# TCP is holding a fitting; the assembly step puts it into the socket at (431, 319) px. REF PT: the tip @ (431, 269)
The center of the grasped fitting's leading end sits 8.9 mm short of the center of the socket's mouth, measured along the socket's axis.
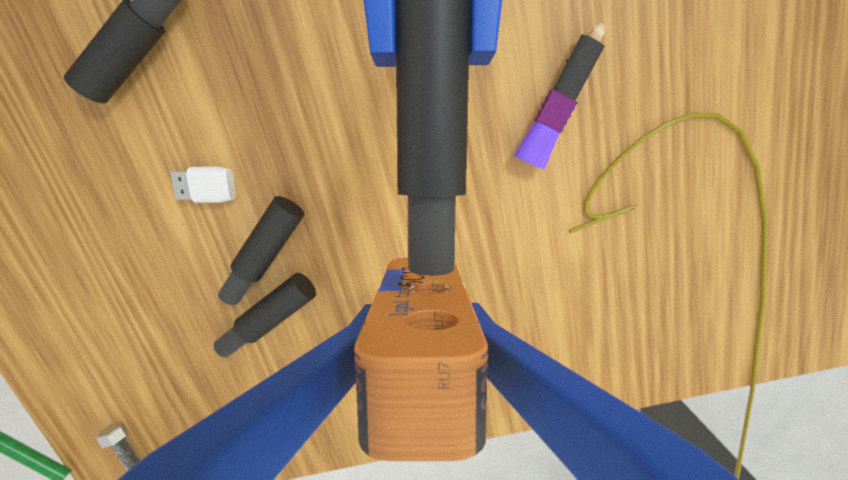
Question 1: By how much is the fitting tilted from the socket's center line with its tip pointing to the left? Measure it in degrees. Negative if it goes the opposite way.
+1
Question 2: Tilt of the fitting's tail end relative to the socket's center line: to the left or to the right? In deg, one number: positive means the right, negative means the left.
+1
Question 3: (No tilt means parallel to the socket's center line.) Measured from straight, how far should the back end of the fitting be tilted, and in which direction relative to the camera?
2°, away from the camera
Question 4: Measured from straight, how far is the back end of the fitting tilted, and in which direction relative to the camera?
2°, toward the camera
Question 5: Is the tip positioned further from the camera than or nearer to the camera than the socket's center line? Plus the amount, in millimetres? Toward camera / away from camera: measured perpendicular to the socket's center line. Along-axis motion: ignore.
11.7 mm further
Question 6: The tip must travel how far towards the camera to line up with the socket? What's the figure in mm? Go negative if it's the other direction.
+11.7
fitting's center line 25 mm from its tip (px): (431, 170)
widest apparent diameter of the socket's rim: 54 px
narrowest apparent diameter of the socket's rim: 19 px
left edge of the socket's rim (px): (405, 319)
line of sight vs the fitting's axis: 75°
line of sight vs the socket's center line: 69°
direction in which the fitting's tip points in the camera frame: [0.00, 0.98, 0.18]
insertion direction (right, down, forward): [0.01, 0.99, 0.15]
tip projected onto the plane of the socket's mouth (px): (431, 303)
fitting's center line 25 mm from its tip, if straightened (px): (430, 170)
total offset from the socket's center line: 11.7 mm
